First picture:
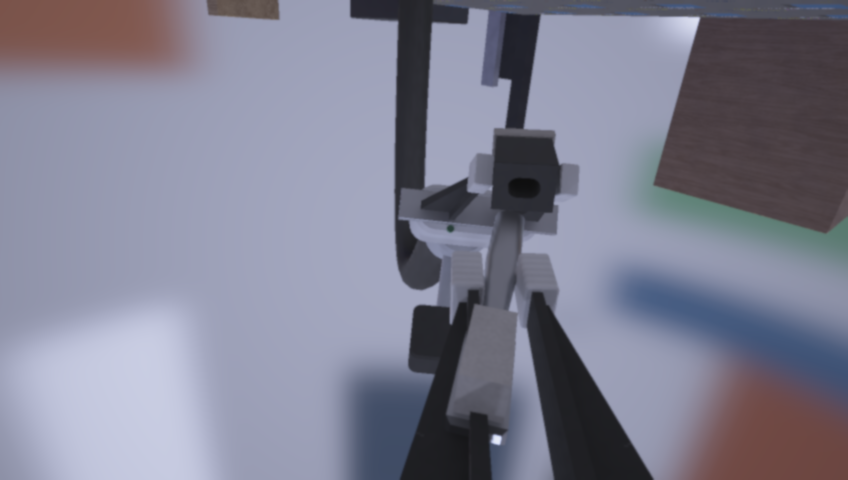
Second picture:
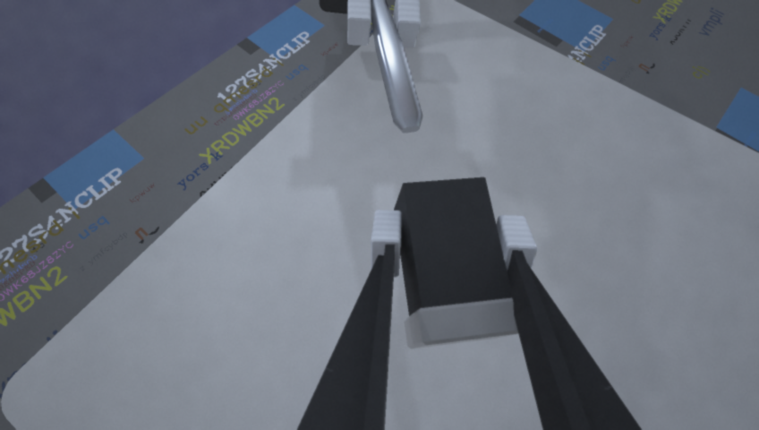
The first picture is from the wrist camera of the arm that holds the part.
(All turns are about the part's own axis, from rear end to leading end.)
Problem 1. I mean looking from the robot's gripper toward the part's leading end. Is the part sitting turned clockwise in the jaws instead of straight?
yes
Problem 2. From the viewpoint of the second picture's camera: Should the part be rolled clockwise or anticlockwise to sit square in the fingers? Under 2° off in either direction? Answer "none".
clockwise
